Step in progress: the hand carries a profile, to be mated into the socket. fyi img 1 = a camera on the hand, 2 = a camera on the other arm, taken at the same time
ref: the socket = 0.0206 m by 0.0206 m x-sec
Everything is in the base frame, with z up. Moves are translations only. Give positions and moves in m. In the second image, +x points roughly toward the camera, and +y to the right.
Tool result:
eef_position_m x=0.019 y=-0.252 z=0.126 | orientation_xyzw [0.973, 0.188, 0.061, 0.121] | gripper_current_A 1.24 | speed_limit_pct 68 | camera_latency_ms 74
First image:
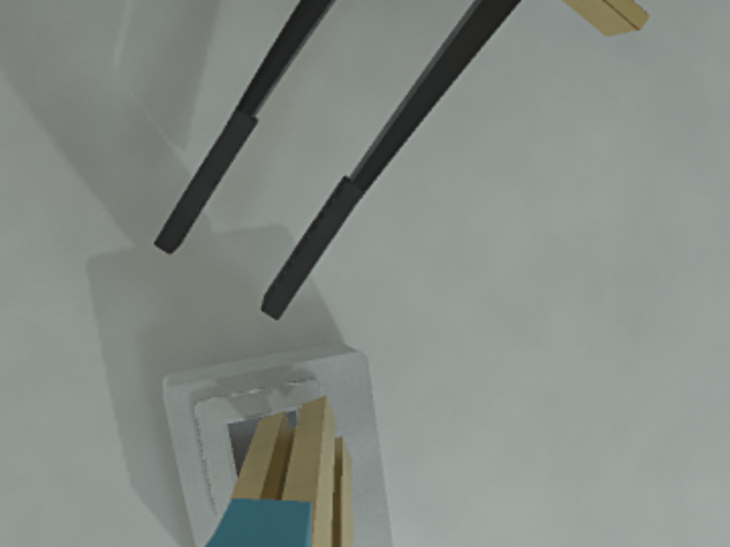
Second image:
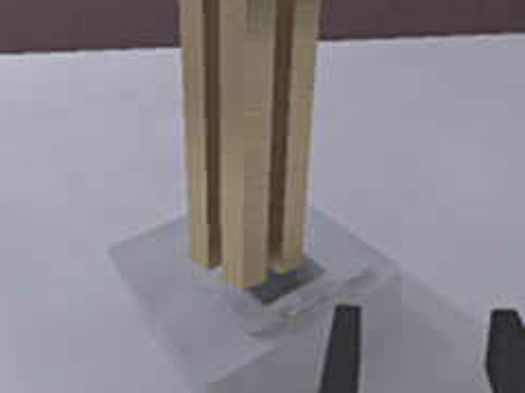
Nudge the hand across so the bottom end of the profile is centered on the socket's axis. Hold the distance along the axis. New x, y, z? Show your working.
Now at x=0.019 y=-0.252 z=0.126
Move by x=-0.009 y=0.006 z=0.000
x: 0.019 - 0.009 = 0.010
y: -0.252 + 0.006 = -0.246
z: 0.126 + 0.000 = 0.126
Answer: x=0.010 y=-0.246 z=0.126
